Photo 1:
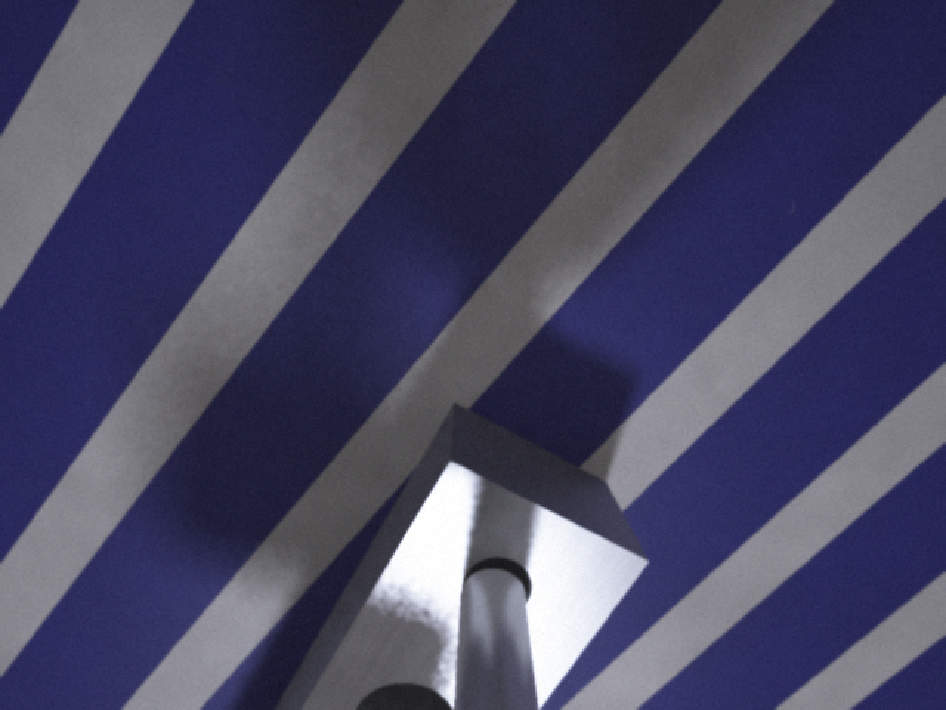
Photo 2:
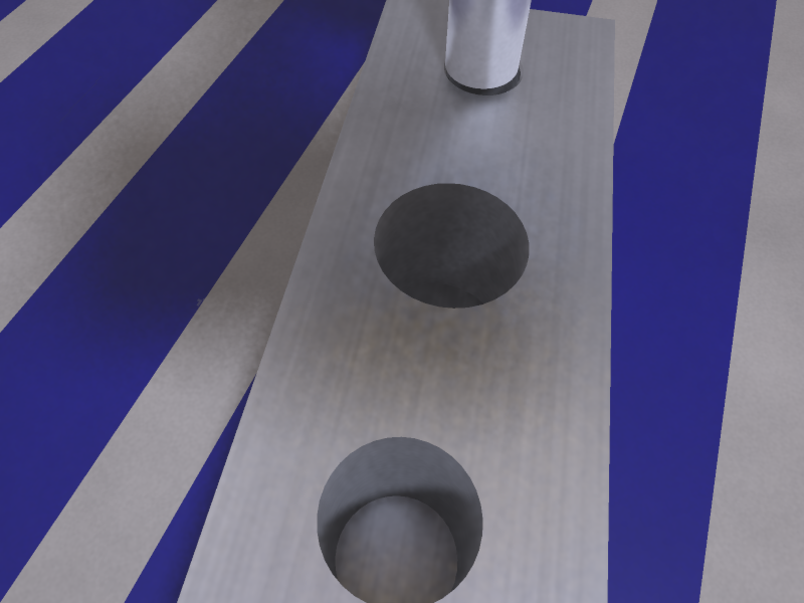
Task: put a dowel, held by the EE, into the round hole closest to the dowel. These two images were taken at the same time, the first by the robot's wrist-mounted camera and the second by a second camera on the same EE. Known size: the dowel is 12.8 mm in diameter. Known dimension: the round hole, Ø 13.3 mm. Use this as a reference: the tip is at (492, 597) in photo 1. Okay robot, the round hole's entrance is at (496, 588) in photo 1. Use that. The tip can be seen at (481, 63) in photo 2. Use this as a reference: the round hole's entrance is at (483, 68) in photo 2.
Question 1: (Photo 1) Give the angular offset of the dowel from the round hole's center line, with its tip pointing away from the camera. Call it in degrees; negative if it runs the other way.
0
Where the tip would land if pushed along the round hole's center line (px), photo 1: (492, 591)
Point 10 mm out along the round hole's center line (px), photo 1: (500, 627)

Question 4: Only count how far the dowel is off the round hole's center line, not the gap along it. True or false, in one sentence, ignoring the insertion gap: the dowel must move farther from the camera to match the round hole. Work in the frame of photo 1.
False, it must not move farther from the camera.
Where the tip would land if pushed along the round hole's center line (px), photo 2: (480, 72)
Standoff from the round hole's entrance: 1.7 mm

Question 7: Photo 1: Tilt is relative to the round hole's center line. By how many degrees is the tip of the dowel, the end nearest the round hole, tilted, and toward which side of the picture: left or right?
2° to the right

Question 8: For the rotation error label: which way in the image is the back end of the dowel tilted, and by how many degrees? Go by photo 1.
Left, 2°
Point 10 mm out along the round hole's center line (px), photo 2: (491, 17)
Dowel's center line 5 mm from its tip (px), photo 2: (484, 38)
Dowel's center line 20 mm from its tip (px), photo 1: (495, 688)
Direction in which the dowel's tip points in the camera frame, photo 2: [0.01, 0.51, 0.86]

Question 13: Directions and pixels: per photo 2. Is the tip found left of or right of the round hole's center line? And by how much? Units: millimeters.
Left, 0.5 mm
